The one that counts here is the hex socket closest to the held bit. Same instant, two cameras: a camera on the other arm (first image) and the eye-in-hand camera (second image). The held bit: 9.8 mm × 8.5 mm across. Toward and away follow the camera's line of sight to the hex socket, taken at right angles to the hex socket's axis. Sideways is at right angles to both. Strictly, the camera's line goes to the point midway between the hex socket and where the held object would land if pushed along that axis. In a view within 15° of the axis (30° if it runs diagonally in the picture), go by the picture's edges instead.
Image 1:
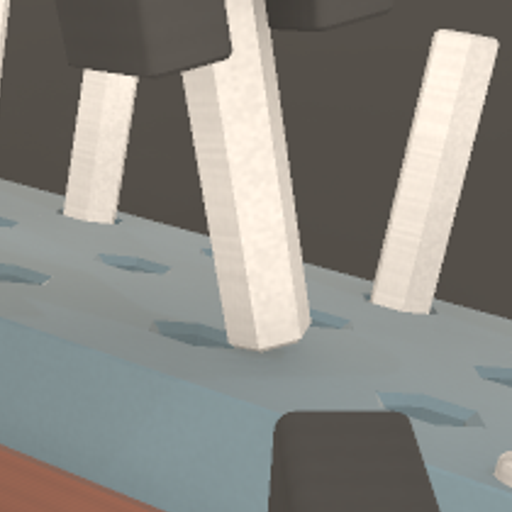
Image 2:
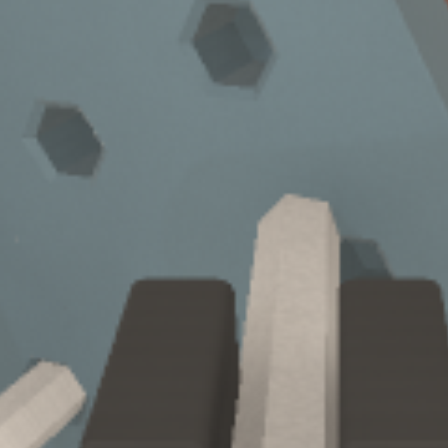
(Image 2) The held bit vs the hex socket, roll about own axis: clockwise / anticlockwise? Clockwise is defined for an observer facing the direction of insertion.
clockwise
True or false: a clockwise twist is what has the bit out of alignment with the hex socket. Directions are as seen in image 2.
True
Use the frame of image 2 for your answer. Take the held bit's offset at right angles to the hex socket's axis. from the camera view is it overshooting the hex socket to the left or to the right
to the left
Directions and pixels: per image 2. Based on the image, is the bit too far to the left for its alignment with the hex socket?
Yes
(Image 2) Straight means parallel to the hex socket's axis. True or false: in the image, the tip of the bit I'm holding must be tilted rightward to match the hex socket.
True
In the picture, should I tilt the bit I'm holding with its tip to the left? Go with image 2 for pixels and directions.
No
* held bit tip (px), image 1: (270, 338)
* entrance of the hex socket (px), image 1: (197, 334)
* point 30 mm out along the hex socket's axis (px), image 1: (249, 62)
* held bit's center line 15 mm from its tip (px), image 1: (250, 208)
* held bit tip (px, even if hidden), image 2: (299, 228)
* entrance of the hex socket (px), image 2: (351, 278)
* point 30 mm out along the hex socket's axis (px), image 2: (242, 408)
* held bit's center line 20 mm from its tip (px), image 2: (294, 318)
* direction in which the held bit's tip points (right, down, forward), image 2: [0.00, -0.61, 0.79]
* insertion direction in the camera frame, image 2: [0.37, -0.53, 0.76]
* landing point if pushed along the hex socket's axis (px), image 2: (305, 222)
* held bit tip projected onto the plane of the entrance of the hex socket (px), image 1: (267, 352)
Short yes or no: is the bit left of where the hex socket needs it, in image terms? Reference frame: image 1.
No
